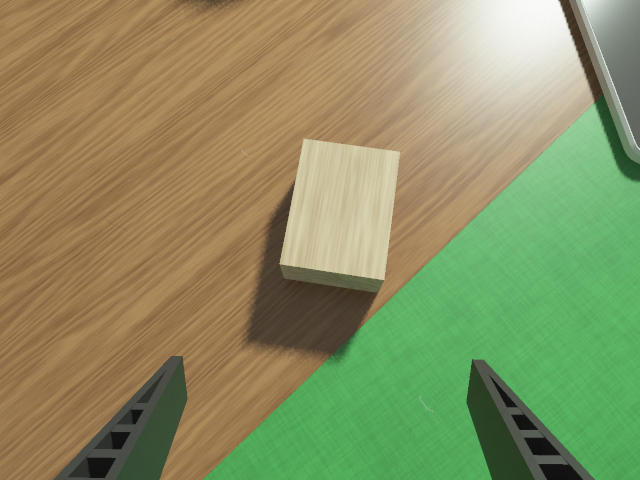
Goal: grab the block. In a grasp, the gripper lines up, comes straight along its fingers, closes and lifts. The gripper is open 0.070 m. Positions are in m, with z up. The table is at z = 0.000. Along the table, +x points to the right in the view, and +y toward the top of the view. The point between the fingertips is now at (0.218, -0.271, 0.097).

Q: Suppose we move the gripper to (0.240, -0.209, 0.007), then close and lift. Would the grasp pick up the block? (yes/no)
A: no

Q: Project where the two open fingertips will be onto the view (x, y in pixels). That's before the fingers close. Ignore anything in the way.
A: (297, 247) and (451, 248)

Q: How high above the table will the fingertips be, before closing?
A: 0.007 m
